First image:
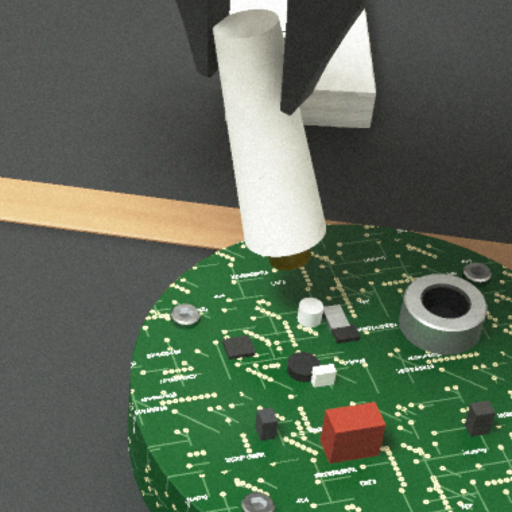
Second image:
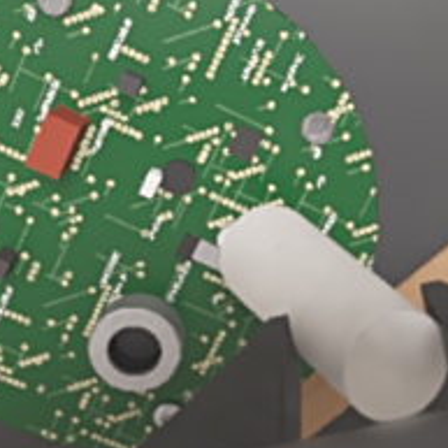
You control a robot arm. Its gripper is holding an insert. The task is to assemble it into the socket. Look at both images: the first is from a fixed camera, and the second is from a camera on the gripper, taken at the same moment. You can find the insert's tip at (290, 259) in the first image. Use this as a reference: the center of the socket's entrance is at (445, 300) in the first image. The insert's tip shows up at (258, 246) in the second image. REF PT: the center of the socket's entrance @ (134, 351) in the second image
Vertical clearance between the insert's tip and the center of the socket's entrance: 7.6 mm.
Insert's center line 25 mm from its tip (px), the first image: (270, 152)
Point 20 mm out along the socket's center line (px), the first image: (463, 228)
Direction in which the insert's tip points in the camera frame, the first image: [0.21, 0.82, 0.54]
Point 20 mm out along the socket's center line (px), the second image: (112, 408)
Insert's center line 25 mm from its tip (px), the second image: (308, 289)
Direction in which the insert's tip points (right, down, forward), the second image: [-0.33, -0.16, 0.93]
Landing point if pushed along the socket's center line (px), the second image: (259, 232)
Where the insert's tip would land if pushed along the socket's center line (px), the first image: (286, 286)
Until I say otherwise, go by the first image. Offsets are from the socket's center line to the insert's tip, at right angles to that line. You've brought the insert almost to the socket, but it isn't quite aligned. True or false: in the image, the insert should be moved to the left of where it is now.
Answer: False
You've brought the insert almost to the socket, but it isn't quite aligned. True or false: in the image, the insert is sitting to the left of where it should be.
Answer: True
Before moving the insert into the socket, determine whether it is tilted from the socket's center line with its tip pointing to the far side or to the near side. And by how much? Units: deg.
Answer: 7 degrees to the near side
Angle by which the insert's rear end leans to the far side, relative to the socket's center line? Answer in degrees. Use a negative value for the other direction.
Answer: +7
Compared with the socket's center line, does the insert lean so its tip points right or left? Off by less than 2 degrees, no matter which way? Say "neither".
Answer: Right
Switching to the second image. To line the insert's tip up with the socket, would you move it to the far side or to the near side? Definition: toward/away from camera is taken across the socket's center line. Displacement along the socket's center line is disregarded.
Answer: Far side
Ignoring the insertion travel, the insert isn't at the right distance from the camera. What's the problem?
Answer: It's too close to the camera.
